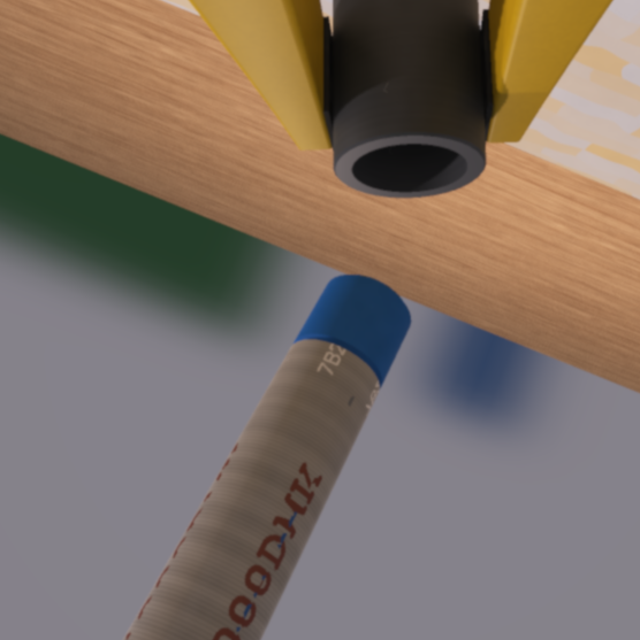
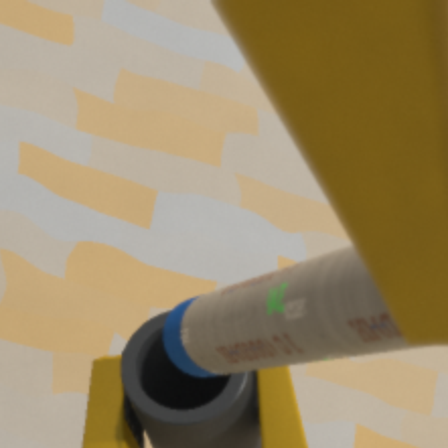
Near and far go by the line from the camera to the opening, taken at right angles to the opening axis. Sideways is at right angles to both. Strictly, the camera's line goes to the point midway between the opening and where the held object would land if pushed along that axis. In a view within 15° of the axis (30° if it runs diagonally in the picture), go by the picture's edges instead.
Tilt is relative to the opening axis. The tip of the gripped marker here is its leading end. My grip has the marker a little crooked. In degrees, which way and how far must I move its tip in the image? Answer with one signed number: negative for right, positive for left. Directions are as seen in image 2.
-15°
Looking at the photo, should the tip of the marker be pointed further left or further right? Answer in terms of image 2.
It should be pointed further right.
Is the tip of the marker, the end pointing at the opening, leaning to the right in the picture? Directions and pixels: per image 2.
No
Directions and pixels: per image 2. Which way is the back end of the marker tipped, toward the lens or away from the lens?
Toward the lens
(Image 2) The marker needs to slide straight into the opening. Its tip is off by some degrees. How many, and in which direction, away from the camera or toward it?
29 degrees, away from the camera.
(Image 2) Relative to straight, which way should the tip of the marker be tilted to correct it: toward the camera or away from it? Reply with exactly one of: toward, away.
toward
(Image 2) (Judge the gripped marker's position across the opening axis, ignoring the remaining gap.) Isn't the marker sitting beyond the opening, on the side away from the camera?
No
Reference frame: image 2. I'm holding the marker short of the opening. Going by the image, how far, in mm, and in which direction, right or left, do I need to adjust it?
5 mm, left
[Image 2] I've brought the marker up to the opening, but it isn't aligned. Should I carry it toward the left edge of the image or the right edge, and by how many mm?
The left edge, 5 mm
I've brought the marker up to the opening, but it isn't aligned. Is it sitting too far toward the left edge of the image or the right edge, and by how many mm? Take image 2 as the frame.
The right edge, 5 mm
